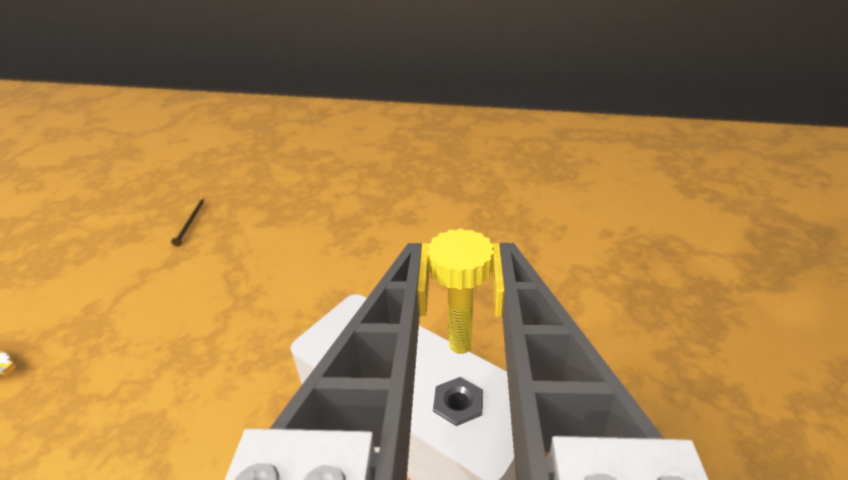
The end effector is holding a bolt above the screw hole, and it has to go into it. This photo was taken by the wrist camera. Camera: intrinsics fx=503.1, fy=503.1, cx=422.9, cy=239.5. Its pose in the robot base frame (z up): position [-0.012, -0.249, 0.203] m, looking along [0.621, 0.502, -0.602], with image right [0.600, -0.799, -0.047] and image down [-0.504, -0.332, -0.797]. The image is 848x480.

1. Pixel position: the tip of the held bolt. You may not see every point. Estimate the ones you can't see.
(460, 345)
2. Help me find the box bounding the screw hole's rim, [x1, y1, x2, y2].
[447, 389, 468, 407]
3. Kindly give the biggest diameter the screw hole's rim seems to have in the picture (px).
21 px
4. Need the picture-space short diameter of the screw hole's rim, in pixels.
18 px
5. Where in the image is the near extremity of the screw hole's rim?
(458, 407)
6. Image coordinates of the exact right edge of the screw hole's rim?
(468, 398)
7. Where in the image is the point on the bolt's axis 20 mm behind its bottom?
(460, 287)
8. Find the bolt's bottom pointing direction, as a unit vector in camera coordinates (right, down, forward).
[0.05, 0.80, 0.60]
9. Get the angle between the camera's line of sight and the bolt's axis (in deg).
41 degrees
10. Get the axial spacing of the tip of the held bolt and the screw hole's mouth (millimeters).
39 mm
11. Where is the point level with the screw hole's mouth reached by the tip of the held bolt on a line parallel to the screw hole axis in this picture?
(460, 433)
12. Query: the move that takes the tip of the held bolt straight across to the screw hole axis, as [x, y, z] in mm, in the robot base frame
[9.8, 7.5, 0.0]
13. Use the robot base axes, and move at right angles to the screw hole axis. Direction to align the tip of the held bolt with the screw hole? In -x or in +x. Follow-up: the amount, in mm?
+x, 10 mm
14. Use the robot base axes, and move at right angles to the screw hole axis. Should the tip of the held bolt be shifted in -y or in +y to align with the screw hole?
+y
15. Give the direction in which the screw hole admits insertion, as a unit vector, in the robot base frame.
[0.00, 0.00, -1.00]
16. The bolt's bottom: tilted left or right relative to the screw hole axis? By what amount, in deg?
0 degrees
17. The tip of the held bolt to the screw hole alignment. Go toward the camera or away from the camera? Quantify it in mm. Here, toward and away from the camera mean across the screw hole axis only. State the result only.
Away, 12 mm
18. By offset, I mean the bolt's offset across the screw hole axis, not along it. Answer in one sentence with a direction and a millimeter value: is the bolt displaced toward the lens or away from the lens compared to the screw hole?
It is displaced 12 mm toward the lens.
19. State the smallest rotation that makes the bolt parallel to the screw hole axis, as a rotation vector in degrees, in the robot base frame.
[0, 0, 0]
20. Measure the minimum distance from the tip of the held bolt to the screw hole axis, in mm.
12 mm
